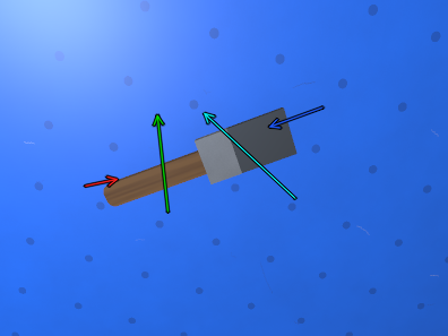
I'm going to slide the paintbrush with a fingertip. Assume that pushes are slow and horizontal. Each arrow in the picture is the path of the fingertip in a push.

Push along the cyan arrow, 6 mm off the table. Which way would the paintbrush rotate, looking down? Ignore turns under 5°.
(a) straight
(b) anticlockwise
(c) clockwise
b
